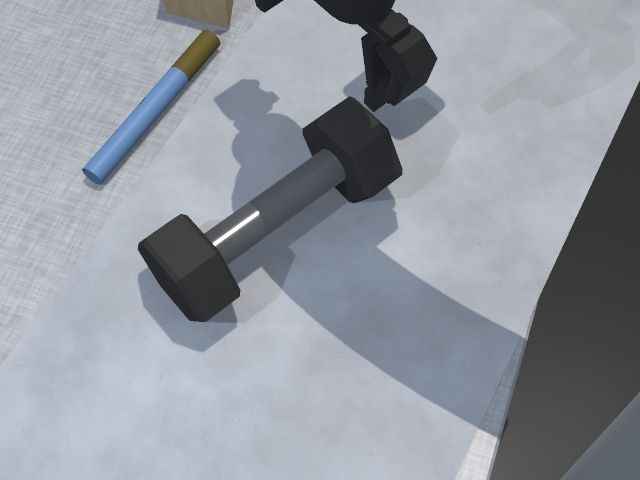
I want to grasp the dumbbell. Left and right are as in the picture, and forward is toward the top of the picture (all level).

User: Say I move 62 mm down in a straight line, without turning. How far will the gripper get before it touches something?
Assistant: About 29 mm
